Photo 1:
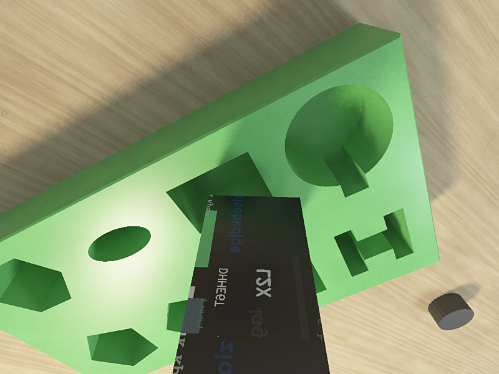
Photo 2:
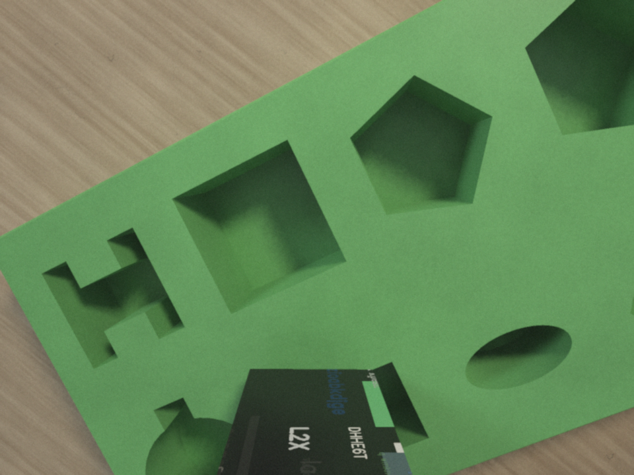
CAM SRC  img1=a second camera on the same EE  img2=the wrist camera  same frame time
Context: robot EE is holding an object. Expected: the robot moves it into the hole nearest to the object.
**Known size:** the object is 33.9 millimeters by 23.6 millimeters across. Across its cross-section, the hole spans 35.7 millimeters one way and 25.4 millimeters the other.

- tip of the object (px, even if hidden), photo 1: (253, 218)
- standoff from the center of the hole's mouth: 7 mm

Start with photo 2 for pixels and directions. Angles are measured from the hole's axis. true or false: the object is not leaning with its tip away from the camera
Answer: false
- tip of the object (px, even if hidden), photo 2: (310, 409)
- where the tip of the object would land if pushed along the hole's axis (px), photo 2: (313, 397)
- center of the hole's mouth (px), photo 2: (354, 422)
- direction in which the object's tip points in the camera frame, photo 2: [-0.02, -0.09, 1.00]

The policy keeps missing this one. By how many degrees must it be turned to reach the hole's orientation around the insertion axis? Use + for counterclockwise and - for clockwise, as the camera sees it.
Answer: 27°
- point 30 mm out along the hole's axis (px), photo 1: (225, 249)
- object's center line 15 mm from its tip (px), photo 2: (311, 435)
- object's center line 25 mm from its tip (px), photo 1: (252, 269)
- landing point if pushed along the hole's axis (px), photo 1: (251, 208)
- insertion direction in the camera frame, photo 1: [-0.11, -0.55, 0.83]

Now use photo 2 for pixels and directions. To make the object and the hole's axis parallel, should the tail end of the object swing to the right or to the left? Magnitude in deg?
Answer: 7 deg left

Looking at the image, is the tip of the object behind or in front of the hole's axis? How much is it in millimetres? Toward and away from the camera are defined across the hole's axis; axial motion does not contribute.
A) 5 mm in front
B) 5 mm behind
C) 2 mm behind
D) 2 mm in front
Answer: A
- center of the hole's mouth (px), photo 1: (221, 195)
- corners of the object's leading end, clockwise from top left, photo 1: (211, 195), (297, 197), (292, 239), (214, 236)

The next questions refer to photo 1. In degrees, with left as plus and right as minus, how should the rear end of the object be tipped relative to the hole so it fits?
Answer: -8°

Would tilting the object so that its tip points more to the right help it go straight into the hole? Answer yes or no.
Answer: no

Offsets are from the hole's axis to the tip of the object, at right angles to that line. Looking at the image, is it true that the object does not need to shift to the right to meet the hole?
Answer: Yes

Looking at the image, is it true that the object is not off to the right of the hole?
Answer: No
